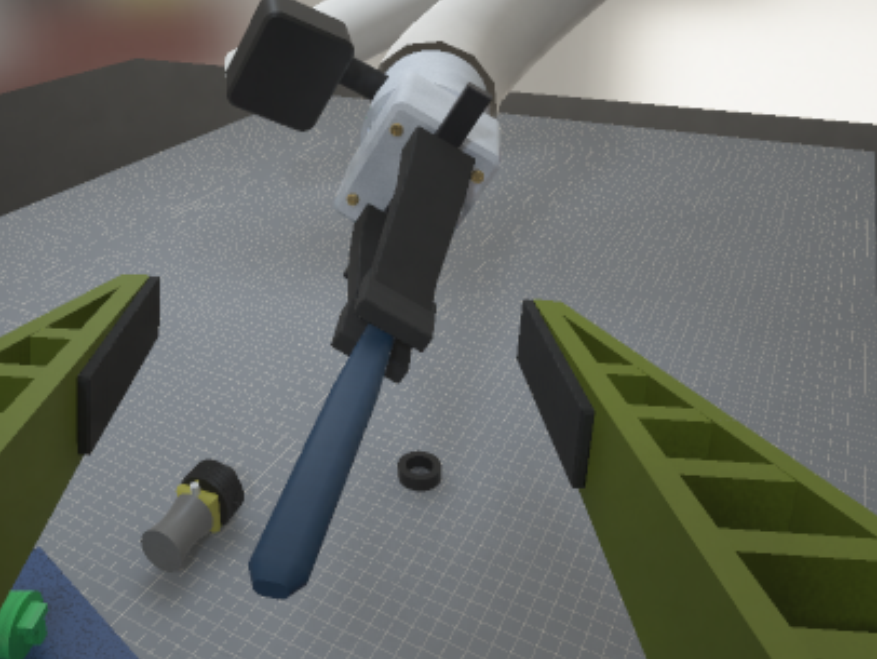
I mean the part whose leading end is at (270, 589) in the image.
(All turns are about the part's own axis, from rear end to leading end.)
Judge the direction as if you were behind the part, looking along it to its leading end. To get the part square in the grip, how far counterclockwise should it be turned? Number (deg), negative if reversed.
32

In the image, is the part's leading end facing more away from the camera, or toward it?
Toward

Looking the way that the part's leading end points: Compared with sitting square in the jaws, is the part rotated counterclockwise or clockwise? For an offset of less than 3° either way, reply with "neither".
Clockwise

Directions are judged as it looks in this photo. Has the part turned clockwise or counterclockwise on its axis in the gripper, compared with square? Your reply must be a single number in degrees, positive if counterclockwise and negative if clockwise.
32
